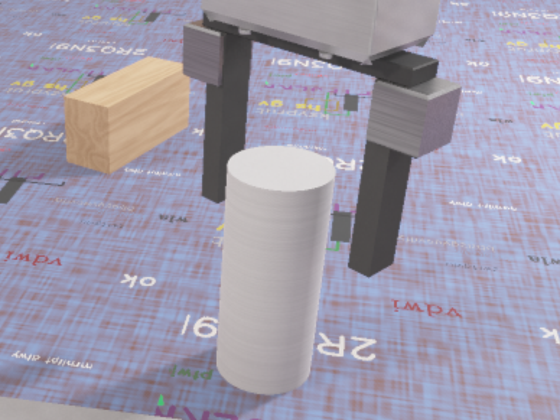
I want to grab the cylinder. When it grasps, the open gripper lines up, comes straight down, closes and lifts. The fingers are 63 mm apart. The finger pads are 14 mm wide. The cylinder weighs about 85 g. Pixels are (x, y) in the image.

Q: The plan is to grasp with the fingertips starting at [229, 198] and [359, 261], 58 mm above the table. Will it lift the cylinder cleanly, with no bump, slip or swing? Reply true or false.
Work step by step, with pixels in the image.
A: Way in: clear.
The fingers overlap it by 28 mm from their tips.
Width at the pads: 36 mm
Once gripped, the pads press on it about 10° from head-on.
Weight: about 85 g
Center of mass: [271, 272], 11 mm horizontally from the middle of where it's gripped
The pads can hold that.
Answer: true
